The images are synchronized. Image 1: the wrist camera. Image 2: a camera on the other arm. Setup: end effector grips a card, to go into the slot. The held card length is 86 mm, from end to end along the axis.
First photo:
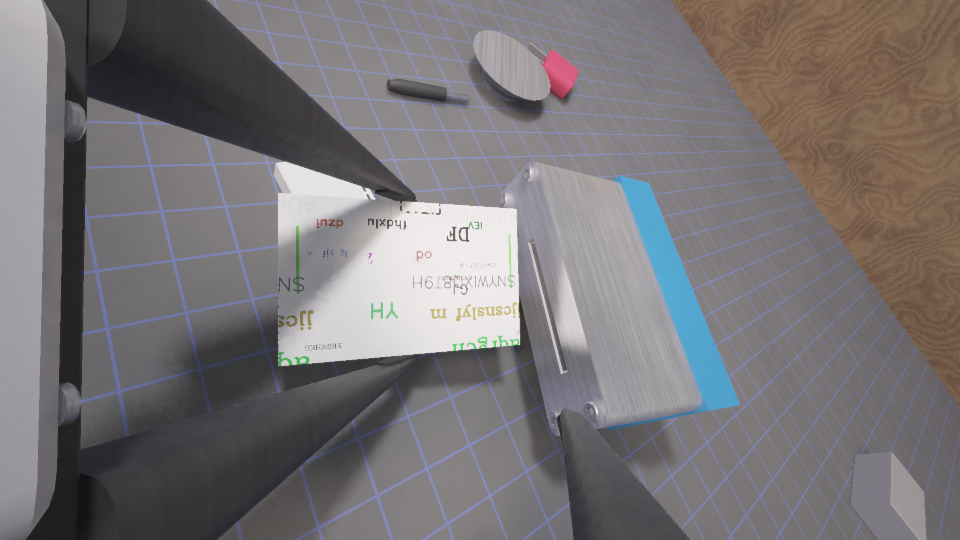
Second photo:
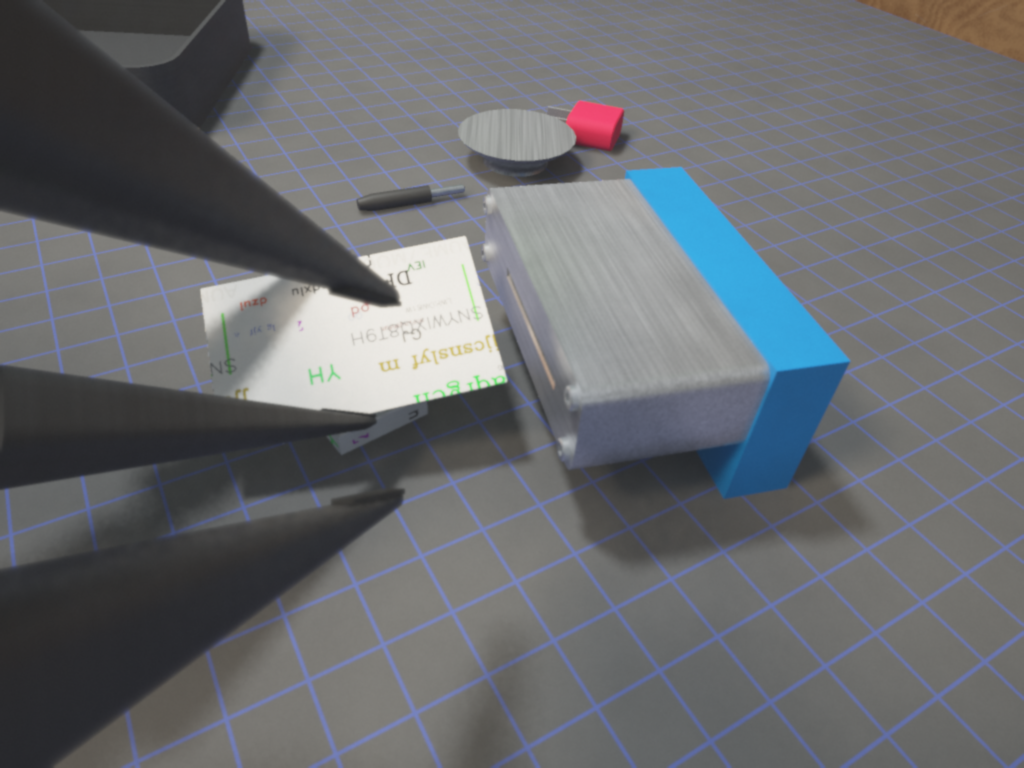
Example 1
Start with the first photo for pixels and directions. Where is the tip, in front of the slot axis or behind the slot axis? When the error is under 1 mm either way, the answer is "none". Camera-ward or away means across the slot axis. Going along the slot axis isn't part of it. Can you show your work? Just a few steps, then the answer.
The first photo: tip at (517, 276), slot at (546, 302)
The second photo: tip at (485, 306), slot at (528, 323)
Let g be the gap along the axis, d the offset away from the first photo's camera, and s the offset downward in the first photo
s ≈ -9.7 mm
In the first photo it looks 11.3 mm out along the axis: 0.77 g + 0.64 d + 0.02 s = 11.3
In the second photo it looks 13.1 mm out along the axis: 0.97 g + 0.22 d - 0.11 s = 13.1
Solving: g = 11.5 mm, d = 4.2 mm
So: Behind
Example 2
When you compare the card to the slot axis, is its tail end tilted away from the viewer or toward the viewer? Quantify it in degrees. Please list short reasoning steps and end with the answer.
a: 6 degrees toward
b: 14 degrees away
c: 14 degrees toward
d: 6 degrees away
If it were straight, the card would be seen about 54° from end-on
It's seen about 60° from end-on
Its tail end leans 60 - 54 = 6° away from the viewer, so its tip points toward the viewer
So: d
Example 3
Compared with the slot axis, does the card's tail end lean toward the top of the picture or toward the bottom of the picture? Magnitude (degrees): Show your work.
Tip at (517, 276)
50 mm back along its center line: (392, 277)
If it were straight, that would be at (397, 268)
The difference has a component of 9.5 px toward the bottom of the picture
At about 2.92 px/mm, that's 9.5 / 2.92 = 3.3 mm
Its tail end leans asin(3.3 / 50) = 4° that way, so its tip points toward the top of the picture
So: Down, 4 degrees
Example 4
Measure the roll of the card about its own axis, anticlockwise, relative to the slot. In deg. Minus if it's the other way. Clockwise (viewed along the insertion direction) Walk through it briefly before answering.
Across its tip, its midline runs from (516, 212) to (519, 341)
Matched to the slot, that would run from (504, 221) to (533, 338)
So it's rolled about 23° clockwise
So: -23
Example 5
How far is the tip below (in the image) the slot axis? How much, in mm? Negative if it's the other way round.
-9.7
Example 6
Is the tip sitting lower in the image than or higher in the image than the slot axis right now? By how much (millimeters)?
Higher, 9.7 mm
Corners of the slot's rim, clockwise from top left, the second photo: (507, 269), (554, 380), (553, 386), (507, 276)
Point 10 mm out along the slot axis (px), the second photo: (497, 326)
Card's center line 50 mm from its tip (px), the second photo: (329, 339)
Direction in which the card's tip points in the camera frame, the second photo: [0.96, -0.22, 0.14]
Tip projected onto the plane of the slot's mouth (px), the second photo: (520, 302)
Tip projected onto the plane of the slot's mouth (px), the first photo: (540, 277)
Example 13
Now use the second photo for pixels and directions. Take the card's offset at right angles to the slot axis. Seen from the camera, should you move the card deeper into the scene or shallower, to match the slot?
Shallower
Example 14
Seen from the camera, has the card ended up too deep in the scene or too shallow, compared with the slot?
Too deep
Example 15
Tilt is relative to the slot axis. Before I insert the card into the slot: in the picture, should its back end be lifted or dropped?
Lifted
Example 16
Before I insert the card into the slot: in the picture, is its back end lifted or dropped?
Dropped
